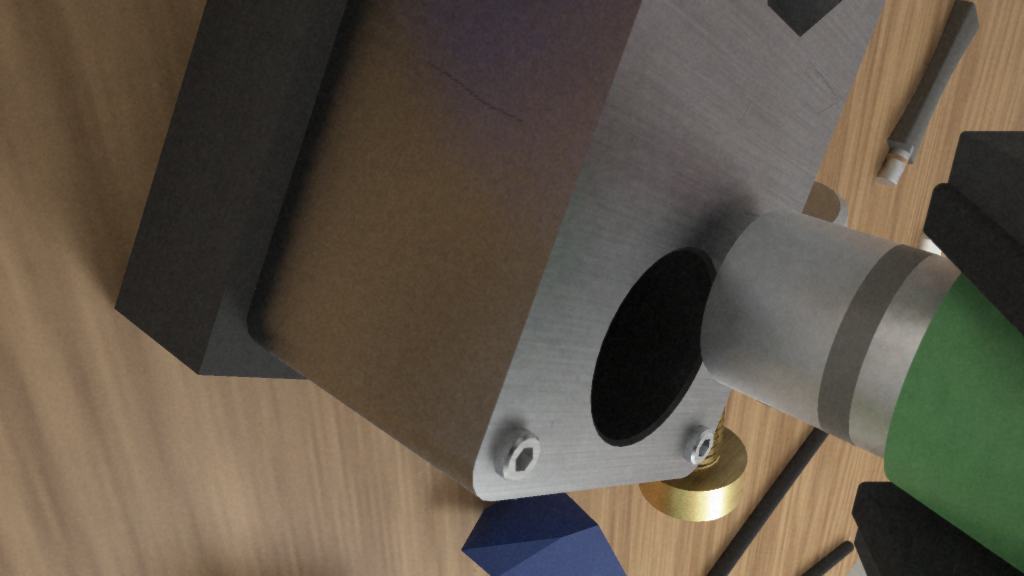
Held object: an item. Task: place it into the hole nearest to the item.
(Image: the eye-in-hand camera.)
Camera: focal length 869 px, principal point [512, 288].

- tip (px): [749, 295]
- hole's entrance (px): [659, 348]
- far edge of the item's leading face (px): [778, 310]
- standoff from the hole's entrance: 3.0 mm
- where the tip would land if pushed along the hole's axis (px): [729, 287]

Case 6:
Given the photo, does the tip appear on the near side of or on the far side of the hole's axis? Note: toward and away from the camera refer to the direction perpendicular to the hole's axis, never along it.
far side
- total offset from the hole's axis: 15.4 mm
